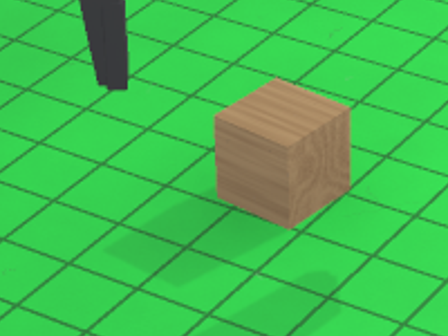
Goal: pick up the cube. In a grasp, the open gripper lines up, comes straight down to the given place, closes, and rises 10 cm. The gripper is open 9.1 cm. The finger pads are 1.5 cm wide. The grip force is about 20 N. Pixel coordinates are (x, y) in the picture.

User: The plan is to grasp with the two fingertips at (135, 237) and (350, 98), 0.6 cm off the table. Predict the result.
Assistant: It's held firmly, and lifts cleanly.
